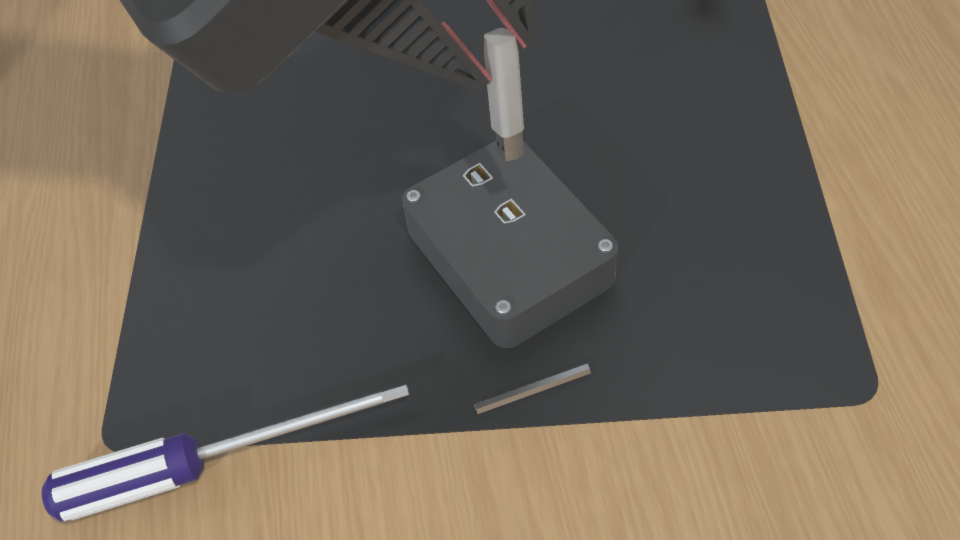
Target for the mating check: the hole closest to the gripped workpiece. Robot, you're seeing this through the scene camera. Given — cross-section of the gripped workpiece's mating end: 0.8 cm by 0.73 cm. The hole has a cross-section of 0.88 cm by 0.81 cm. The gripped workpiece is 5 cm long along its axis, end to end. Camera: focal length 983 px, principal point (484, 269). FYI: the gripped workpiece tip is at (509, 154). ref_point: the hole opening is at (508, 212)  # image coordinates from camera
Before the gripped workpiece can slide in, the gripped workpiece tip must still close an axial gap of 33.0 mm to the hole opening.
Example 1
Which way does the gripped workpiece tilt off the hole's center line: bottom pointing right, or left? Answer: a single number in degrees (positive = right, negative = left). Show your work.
Bottom at (509, 154)
50 mm back along its center line: (499, 37)
If it were straight, that would be at (502, 55)
The difference has a component of 1.8 px left
At about 2.99 px/mm, that's 1.8 / 2.99 = 0.6 mm
Its upper end leans asin(0.6 / 50) = 1° that way, so its bottom points right
=> +1
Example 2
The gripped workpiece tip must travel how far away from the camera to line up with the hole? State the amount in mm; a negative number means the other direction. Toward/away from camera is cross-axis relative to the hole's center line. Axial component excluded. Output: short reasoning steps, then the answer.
Bottom at (509, 154), hole at (508, 212)
Gap along the axis ≈ 33.0 mm
Pushed straight in, it lands at (513, 208)
Its miss has a component of 3.3 px farther from the camera
Scale that way ≈ 1.98 px/mm
Offset = 3.3 / 1.98 = 1.7 mm
=> -1.7
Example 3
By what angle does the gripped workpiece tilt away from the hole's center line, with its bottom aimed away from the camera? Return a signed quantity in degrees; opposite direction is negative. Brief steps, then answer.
If it were straight, the gripped workpiece would be seen about 41° from end-on
It's seen about 52° from end-on
Its upper end leans 52 - 41 = 11° farther from the camera, so its bottom points closer to the camera
=> -11
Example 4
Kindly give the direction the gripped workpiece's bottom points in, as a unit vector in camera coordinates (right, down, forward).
[0.09, 0.71, 0.70]
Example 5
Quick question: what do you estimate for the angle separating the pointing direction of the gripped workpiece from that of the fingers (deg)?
31
